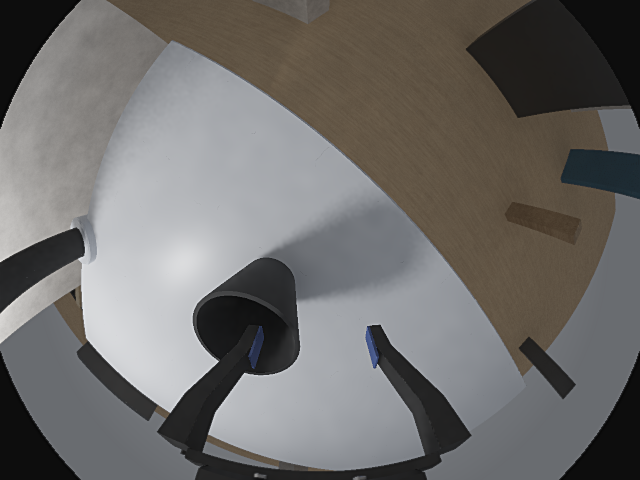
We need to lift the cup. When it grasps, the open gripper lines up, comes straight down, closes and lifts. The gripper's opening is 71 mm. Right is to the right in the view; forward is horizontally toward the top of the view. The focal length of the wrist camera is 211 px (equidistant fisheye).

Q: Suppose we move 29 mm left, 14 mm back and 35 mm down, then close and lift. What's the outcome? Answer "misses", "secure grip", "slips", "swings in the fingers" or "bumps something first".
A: secure grip
